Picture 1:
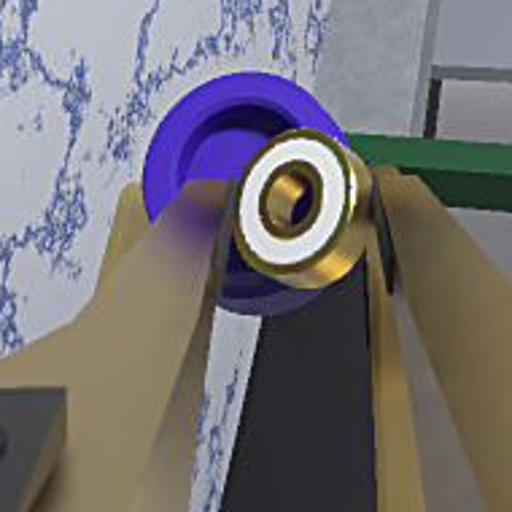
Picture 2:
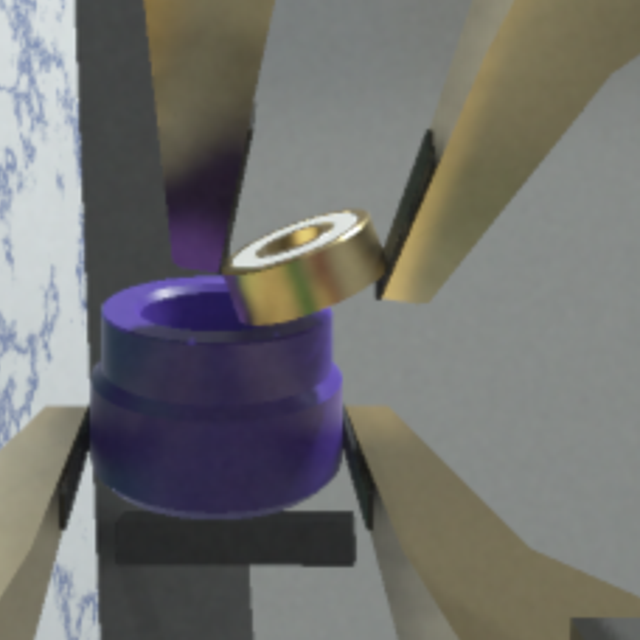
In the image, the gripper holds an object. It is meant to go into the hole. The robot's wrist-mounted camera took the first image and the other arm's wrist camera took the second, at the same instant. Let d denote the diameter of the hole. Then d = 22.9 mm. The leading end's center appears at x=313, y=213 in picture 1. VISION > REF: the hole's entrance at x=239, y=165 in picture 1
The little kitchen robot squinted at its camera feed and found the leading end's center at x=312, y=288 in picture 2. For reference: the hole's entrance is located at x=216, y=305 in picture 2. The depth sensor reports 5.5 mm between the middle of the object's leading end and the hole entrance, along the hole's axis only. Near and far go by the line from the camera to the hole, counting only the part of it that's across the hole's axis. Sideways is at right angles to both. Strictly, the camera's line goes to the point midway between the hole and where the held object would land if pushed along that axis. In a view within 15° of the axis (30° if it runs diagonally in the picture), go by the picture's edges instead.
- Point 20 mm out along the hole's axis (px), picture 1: x=213, y=121
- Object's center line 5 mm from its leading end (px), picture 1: x=298, y=203
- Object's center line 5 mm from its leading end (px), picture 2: x=300, y=255
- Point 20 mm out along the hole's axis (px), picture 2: x=216, y=173
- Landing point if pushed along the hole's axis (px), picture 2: x=312, y=327
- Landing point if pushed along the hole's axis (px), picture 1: x=318, y=223
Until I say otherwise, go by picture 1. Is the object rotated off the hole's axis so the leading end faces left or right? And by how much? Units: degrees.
18° right
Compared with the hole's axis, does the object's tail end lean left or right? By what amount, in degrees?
18° left
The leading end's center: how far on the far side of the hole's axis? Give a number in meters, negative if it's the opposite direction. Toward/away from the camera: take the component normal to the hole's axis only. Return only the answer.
-0.0157
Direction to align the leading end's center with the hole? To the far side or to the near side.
Far side
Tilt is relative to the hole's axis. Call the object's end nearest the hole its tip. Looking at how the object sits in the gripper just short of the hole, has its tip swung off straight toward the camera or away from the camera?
Its tip has swung 11° toward the camera.
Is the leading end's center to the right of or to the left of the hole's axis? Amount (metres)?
0.0070 m right
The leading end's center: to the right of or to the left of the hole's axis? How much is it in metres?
0.0070 m right
